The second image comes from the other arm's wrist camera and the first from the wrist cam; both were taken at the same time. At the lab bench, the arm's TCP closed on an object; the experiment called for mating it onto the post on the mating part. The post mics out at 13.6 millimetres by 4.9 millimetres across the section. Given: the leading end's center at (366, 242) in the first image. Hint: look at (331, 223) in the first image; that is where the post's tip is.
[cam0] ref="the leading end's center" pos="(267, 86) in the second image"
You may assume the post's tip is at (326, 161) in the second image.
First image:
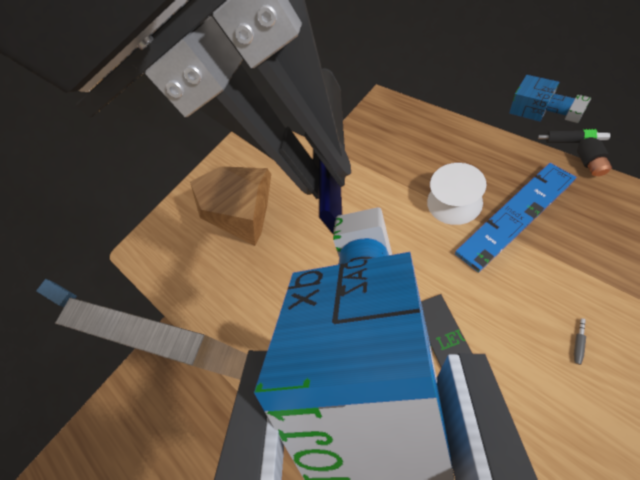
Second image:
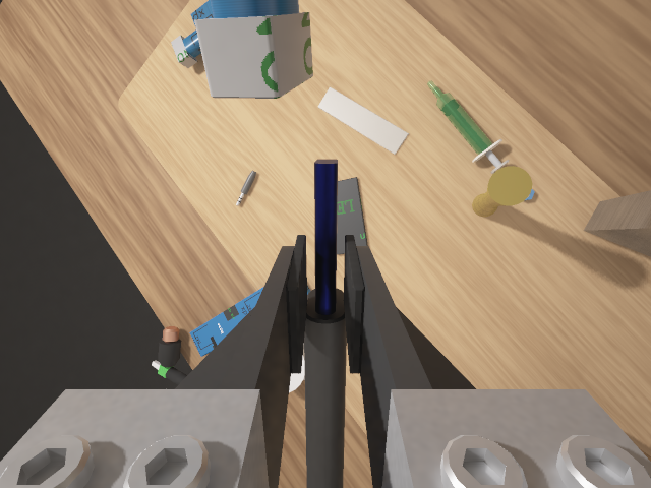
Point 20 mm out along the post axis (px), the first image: (332, 265)
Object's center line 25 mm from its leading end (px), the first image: (365, 290)
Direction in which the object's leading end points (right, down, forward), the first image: [0.12, -0.51, 0.85]
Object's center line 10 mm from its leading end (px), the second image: (259, 30)
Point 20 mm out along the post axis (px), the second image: (327, 61)
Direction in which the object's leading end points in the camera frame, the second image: [0.04, 0.82, 0.57]
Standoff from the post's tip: 15.3 mm
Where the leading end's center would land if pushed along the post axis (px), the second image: (270, 160)
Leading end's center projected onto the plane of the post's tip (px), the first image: (362, 210)
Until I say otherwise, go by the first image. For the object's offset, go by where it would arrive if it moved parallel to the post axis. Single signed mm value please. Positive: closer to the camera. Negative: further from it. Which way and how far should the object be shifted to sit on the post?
-5.2
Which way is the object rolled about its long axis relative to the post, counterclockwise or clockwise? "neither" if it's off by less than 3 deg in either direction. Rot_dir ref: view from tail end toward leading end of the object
Clockwise
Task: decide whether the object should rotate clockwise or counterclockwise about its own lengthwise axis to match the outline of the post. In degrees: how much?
13 deg counterclockwise
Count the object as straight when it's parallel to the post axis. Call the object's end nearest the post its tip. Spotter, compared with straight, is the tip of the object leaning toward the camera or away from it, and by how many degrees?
Away from the camera, 16°
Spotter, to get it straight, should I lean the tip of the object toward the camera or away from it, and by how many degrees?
Toward the camera, 16°
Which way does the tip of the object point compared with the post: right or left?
Right
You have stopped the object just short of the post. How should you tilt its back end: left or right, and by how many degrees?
Right, 5°
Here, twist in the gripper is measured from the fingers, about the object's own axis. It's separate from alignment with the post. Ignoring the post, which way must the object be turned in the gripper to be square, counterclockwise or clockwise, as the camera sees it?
It must be turned clockwise in the gripper.
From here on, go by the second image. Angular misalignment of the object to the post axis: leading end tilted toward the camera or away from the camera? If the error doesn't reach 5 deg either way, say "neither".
Away
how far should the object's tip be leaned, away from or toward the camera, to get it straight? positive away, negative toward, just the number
-16°
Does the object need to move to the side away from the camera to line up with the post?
No
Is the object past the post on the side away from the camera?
Yes
